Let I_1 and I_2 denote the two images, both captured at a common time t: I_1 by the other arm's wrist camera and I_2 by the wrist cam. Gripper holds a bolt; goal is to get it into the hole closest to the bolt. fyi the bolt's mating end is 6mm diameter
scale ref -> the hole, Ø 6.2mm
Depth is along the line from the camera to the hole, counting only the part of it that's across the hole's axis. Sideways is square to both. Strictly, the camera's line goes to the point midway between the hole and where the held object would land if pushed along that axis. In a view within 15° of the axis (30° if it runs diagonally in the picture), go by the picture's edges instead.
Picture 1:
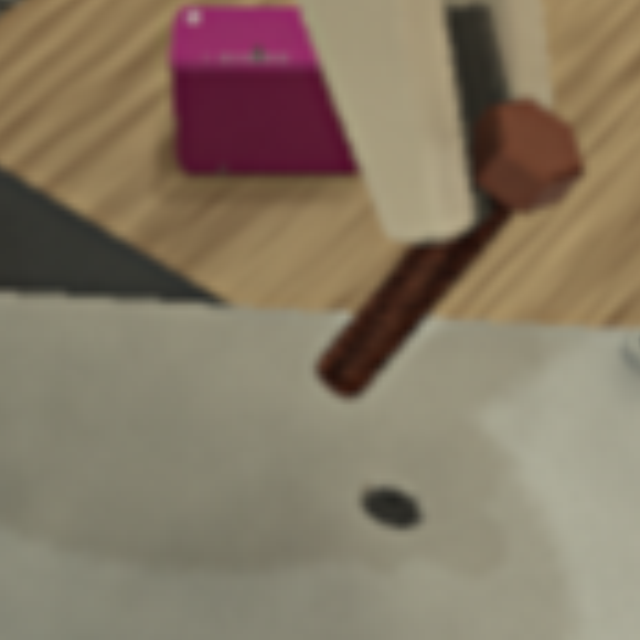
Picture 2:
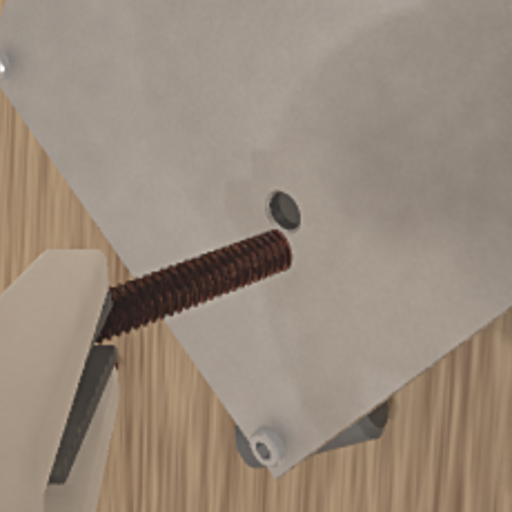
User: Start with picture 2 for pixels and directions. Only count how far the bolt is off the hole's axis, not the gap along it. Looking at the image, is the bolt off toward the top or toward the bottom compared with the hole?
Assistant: It's off toward the bottom of the image.

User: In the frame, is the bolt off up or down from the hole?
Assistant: down

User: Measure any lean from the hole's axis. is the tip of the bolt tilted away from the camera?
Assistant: no

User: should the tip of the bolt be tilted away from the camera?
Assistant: yes

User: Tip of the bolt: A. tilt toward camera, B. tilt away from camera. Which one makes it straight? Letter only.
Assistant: B

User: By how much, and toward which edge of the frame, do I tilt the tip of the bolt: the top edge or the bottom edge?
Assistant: 10° toward the top edge

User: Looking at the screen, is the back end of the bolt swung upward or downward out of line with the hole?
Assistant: upward

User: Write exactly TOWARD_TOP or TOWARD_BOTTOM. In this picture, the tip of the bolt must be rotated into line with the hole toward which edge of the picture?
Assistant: TOWARD_TOP

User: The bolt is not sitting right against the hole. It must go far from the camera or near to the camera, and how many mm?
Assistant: Far from the camera, by 9 mm.

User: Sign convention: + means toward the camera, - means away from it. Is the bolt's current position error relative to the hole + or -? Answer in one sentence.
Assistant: The error is +.

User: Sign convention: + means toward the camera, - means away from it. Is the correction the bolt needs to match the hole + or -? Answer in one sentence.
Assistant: The correction is -.
